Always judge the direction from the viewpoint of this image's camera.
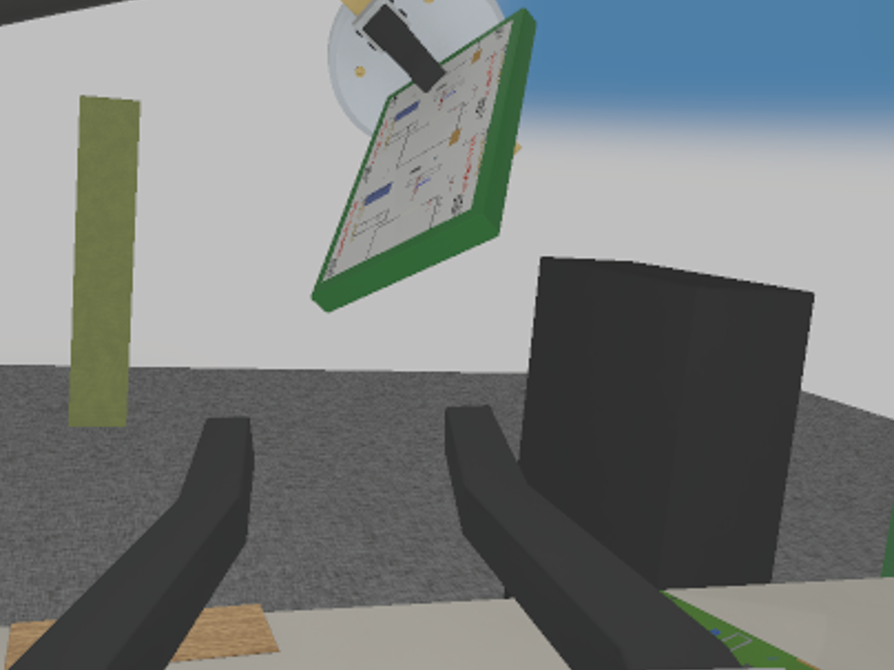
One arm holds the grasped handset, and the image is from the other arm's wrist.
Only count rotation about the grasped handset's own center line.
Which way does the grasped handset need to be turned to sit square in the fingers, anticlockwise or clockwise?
anticlockwise
